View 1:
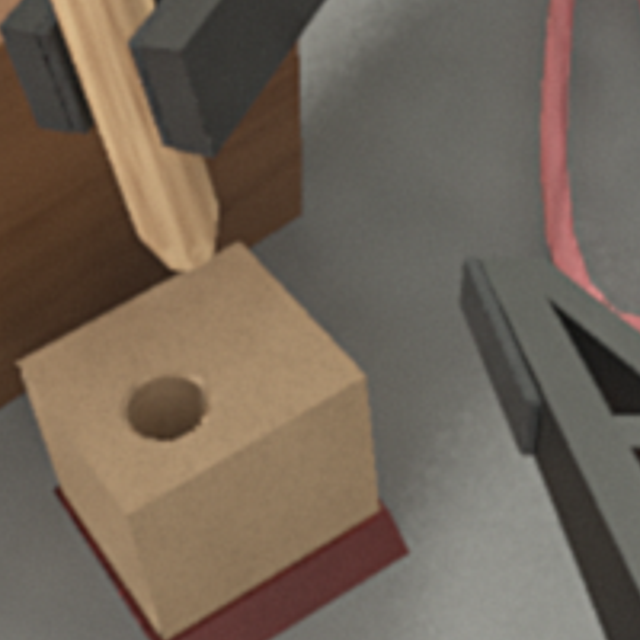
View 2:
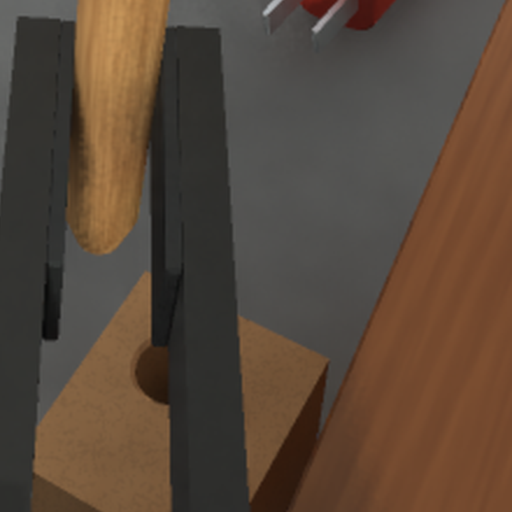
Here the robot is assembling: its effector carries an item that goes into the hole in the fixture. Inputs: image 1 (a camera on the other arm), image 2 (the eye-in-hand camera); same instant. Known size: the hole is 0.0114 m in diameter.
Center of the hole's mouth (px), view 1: (165, 404)
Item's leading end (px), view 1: (189, 252)
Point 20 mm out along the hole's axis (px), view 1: (142, 310)
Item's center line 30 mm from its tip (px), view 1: (121, 56)
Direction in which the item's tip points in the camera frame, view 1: [0.27, 0.72, 0.64]
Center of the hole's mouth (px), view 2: (172, 369)
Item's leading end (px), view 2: (98, 235)
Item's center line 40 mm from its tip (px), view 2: (121, 23)
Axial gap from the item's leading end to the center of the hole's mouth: 34.8 mm
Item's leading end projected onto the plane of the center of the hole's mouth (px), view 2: (110, 368)
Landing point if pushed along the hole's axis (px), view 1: (225, 425)

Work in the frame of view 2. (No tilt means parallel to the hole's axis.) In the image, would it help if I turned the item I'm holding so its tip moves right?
Yes

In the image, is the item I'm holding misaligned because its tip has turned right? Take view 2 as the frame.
No

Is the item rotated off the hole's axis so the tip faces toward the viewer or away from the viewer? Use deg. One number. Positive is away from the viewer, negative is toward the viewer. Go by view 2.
0

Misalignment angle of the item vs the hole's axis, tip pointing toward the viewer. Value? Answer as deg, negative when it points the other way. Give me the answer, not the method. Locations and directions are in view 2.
0

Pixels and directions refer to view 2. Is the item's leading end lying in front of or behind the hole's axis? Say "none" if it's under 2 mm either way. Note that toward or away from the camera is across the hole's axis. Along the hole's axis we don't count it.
none

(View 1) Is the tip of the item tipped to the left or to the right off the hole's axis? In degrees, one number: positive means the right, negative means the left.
5

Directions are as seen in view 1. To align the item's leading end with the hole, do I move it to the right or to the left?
Left

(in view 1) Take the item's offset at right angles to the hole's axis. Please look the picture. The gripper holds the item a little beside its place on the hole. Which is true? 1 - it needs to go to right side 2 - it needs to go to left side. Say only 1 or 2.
2
